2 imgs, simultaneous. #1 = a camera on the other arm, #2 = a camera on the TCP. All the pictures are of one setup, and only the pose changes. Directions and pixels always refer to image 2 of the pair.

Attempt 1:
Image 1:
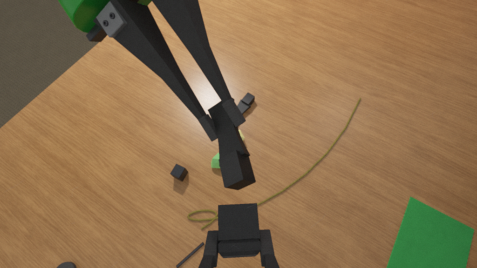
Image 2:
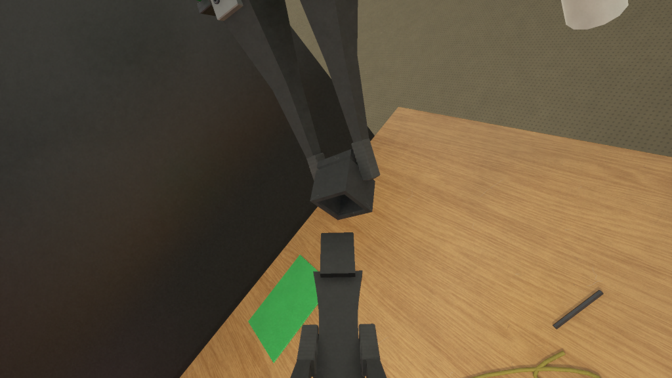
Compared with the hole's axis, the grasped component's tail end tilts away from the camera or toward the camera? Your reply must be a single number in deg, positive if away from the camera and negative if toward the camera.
-7
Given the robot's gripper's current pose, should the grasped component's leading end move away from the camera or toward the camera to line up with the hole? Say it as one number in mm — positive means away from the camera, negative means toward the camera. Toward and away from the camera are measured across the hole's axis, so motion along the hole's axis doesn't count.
-5.3
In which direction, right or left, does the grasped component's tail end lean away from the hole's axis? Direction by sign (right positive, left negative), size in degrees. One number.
+8
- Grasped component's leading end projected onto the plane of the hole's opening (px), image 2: (341, 211)
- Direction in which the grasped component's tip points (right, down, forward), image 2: [-0.01, -0.79, 0.61]
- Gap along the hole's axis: 16.2 mm

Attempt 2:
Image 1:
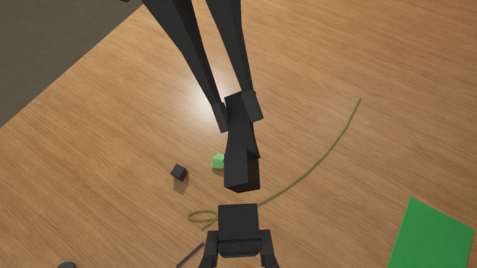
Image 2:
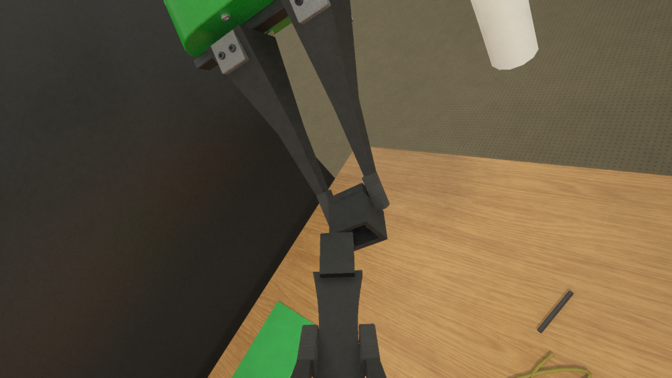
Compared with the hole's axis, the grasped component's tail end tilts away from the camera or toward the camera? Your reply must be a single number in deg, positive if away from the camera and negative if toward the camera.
+1
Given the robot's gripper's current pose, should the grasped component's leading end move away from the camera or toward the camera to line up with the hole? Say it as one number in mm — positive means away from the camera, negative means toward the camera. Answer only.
+11.8
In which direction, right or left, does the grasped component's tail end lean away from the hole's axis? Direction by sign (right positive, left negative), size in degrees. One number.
-1
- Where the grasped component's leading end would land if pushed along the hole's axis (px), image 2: (337, 227)
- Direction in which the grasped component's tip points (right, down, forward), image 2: [-0.01, -0.79, 0.61]
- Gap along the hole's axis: 7.7 mm
